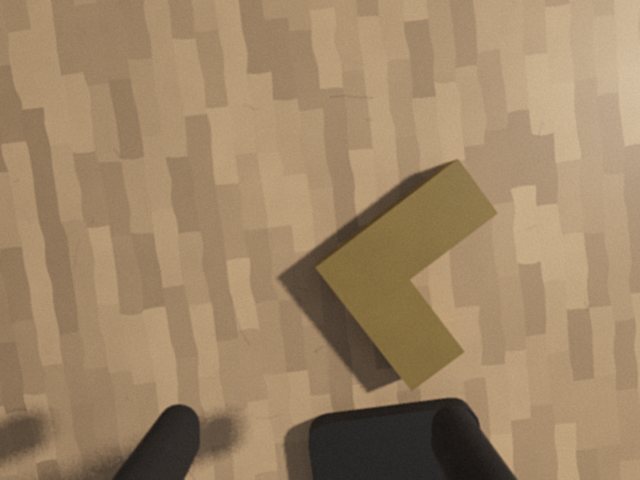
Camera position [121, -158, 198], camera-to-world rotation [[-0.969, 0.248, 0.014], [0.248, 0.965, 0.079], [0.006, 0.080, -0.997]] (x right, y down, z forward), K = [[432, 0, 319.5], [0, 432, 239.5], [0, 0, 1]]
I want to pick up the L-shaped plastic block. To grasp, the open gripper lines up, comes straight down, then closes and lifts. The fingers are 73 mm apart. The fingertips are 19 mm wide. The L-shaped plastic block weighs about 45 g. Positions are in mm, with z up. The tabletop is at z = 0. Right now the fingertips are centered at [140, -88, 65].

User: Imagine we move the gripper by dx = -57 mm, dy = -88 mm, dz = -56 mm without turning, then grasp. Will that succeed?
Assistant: No.

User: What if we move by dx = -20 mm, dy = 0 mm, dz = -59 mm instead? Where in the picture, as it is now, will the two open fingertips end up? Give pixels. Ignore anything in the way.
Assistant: [277, 352] and [438, 353]

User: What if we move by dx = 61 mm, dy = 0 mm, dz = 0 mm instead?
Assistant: [19, 475] and [247, 476]

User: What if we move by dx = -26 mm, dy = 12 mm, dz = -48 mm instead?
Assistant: [297, 384] and [466, 385]

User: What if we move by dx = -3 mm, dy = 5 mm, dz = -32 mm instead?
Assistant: [234, 396] and [419, 397]

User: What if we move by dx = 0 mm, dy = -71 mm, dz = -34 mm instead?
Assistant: [175, 213] and [365, 214]

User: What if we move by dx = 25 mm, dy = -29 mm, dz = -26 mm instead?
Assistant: [133, 338] and [328, 339]

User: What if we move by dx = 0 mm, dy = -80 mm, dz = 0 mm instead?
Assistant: [130, 184] and [369, 186]
